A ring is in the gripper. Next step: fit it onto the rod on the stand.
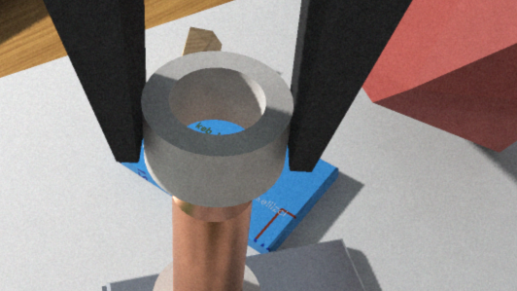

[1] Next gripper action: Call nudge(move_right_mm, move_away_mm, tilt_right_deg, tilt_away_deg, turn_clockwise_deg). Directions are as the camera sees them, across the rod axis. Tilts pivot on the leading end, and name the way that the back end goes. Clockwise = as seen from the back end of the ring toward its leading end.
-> nudge(0.0, 0.0, 0, 0, 0)

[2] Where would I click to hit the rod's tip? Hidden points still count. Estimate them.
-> (213, 182)

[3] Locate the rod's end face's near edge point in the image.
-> (211, 207)

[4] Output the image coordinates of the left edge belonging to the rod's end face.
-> (181, 180)

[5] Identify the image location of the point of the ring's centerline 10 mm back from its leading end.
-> (216, 114)

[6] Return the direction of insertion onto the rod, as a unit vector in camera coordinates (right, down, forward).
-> [-0.03, 0.72, 0.69]

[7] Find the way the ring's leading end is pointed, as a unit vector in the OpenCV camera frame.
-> [-0.03, 0.72, 0.69]

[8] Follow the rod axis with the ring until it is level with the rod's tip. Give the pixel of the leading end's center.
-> (213, 182)
